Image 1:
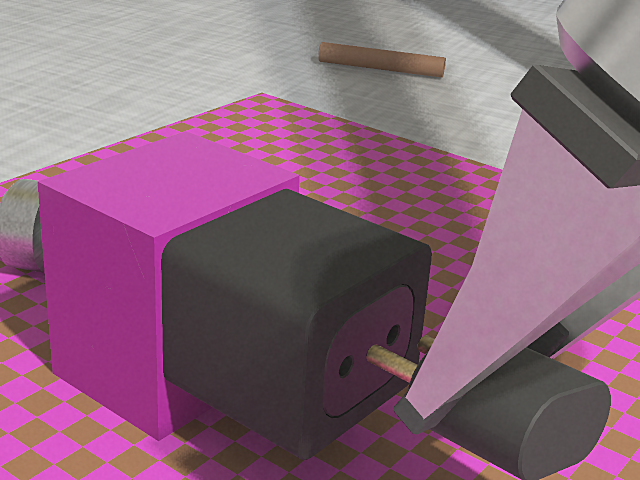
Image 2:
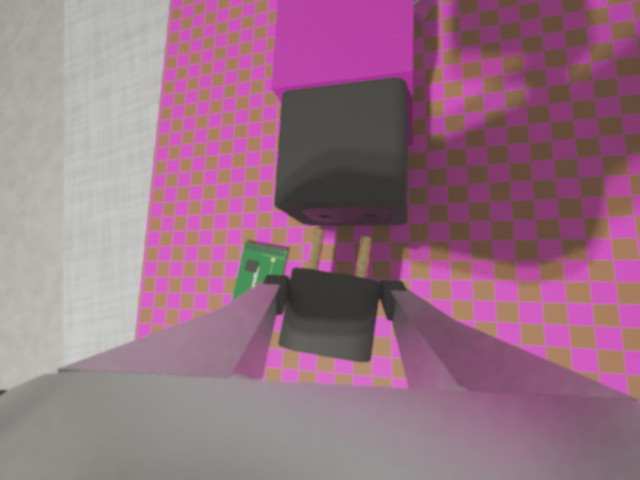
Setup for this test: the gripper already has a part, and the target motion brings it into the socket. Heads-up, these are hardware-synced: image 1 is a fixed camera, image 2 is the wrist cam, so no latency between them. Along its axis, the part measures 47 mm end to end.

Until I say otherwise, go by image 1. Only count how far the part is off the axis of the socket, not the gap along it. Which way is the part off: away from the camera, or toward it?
toward

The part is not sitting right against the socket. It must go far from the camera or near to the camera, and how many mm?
Far from the camera, by 3 mm.

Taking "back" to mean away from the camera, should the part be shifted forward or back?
back

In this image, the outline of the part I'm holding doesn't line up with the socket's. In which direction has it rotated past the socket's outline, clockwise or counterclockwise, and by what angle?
Clockwise, 15°.

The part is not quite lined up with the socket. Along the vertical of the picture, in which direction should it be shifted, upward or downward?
Downward

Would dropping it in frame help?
Yes

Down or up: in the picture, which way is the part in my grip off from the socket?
up

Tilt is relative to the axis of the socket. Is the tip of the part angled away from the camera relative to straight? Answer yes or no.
yes

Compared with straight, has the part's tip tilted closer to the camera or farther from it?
Farther from the camera.
